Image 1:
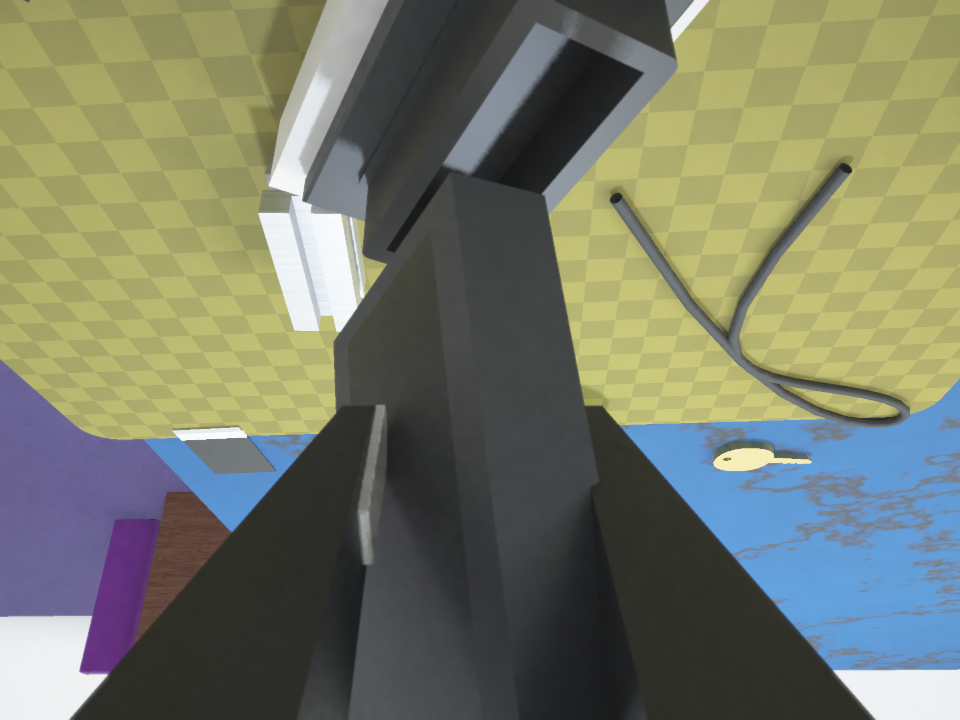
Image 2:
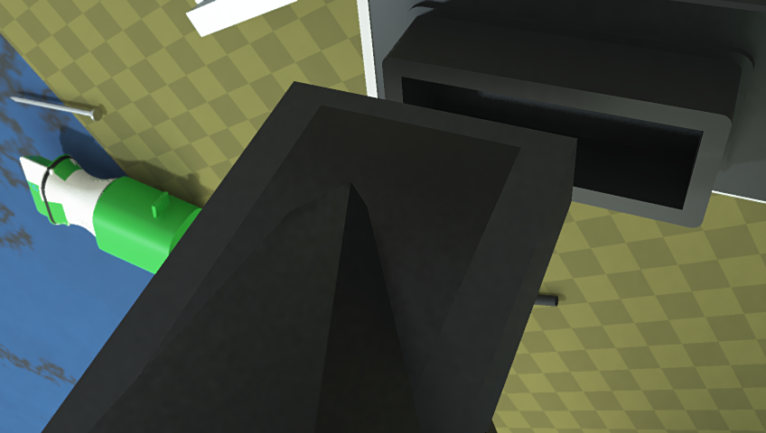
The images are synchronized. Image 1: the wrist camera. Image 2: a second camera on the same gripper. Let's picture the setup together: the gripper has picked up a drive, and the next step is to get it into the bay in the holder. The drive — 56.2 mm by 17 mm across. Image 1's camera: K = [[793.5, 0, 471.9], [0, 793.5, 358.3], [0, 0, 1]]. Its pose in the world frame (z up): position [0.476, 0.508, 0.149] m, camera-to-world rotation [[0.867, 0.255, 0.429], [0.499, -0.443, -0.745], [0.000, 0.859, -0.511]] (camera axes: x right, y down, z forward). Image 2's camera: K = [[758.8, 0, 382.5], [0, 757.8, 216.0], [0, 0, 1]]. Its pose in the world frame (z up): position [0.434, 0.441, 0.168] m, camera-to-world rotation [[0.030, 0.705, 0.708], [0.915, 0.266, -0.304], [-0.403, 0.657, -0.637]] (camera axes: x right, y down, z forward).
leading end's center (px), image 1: [426, 276]
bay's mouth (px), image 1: [498, 173]
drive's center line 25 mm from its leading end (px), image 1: [438, 399]
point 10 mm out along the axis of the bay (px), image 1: [499, 216]
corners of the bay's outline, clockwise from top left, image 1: [536, 22], [644, 72], [472, 276], [385, 250]
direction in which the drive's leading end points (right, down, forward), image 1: [-0.11, -0.89, 0.45]
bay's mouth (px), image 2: [538, 141]
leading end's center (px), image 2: [430, 139]
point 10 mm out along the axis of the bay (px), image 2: [524, 172]
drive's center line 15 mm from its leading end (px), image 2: [399, 195]
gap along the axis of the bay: 12 mm
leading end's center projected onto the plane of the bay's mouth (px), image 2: [452, 103]
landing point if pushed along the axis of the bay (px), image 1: [427, 224]
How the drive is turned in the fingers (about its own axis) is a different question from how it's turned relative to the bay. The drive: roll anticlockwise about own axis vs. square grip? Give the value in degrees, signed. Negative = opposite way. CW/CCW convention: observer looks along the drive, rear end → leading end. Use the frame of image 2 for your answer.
-27
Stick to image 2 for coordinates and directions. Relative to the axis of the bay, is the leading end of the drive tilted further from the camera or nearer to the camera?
nearer
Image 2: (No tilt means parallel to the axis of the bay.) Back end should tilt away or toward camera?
toward
